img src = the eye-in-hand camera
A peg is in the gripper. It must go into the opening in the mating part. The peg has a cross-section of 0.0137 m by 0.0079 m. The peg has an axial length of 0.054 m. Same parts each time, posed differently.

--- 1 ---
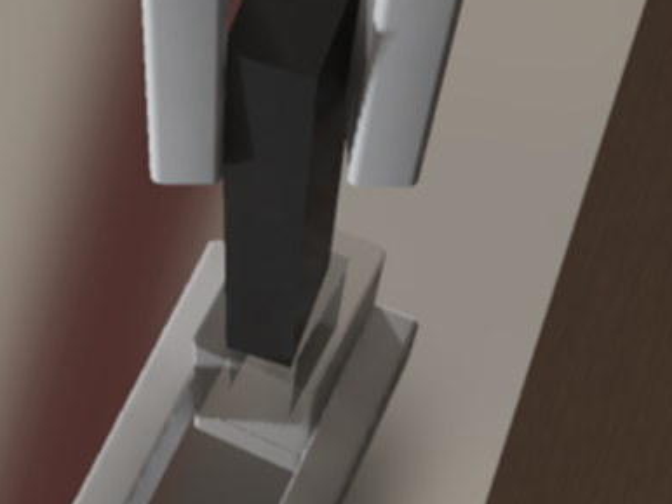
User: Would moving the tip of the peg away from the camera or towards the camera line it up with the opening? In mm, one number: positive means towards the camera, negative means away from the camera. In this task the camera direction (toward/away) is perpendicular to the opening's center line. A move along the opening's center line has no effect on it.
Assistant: -2.8
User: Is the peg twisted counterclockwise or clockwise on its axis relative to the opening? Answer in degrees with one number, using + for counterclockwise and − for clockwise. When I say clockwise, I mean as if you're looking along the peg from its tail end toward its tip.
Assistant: 7
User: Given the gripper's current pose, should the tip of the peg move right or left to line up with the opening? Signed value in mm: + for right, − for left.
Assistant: 1.3
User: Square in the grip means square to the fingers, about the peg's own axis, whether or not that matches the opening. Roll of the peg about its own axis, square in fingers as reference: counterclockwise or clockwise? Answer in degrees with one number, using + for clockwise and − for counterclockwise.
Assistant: 19
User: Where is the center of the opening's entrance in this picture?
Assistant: (290, 294)

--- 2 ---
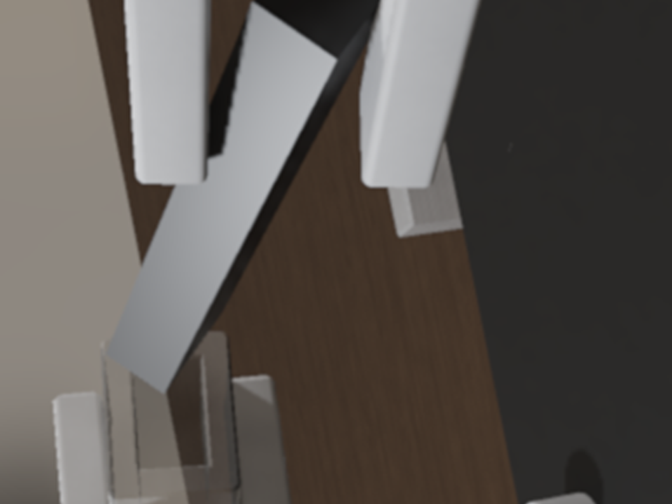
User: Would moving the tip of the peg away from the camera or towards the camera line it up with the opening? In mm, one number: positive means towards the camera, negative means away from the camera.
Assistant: 4.6
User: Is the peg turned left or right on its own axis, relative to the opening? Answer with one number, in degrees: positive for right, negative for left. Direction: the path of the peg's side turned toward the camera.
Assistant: -35
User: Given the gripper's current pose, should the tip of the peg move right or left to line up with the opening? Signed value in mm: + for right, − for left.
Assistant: 0.2
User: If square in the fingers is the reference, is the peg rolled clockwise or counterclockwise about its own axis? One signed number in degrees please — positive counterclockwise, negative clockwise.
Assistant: -29
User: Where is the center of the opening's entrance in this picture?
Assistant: (169, 412)

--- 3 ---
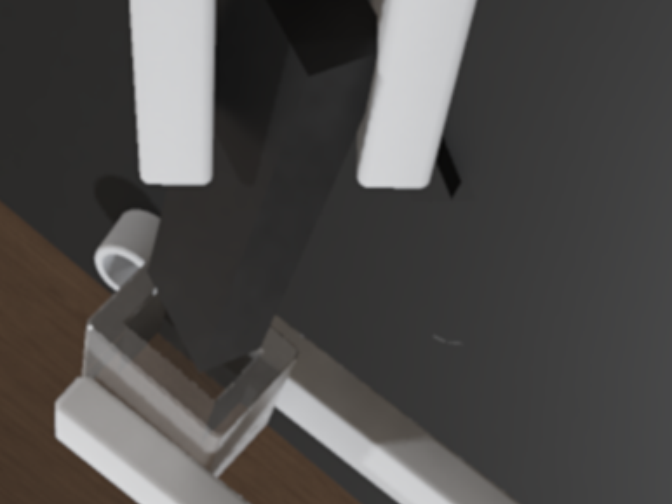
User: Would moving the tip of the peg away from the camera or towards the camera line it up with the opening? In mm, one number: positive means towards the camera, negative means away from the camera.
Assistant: 0.0
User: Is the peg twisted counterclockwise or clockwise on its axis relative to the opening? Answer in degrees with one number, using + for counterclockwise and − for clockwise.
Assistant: -23
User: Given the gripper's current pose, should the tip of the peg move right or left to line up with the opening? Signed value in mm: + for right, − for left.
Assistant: -0.2
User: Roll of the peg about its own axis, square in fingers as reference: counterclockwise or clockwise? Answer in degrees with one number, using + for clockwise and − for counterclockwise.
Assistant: -27
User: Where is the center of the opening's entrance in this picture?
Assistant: (193, 337)

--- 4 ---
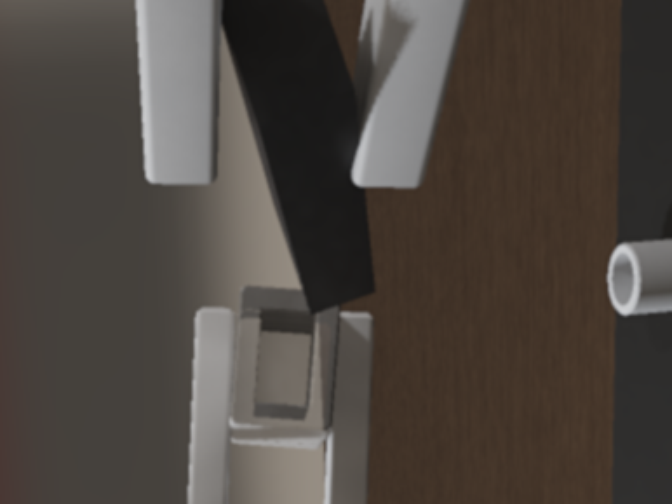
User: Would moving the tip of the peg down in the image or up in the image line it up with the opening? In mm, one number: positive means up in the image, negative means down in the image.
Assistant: -2.2
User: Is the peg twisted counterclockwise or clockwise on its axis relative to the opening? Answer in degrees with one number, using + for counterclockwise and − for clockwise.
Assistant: 23
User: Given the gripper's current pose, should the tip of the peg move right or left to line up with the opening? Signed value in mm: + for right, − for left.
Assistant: -2.4
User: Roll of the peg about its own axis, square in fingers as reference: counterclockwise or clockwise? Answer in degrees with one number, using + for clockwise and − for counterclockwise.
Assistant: -19
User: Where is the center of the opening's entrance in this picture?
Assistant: (285, 357)
